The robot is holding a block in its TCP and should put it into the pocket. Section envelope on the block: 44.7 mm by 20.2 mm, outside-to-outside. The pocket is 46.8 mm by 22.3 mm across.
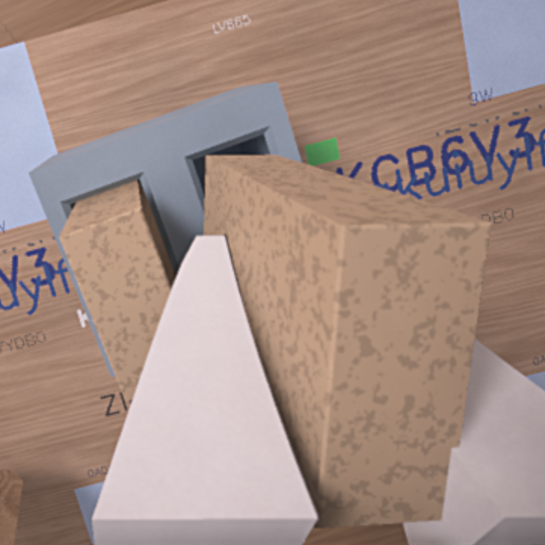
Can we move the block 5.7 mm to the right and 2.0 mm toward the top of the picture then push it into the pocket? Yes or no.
No. Swing the block's tail end 3.8 degrees to the left, pivoting on its tip. Turn it 20.3 degrees anticlockwise, as seen from its tail end. Then make that move, and guide it straight in.
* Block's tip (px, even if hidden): (238, 232)
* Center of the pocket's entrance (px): (253, 221)
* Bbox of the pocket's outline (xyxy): [192, 134, 312, 303]
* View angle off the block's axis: 23.0 degrees
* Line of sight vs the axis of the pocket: 20.2 degrees
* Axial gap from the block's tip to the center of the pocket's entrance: 4.7 mm
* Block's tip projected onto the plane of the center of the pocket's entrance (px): (234, 228)
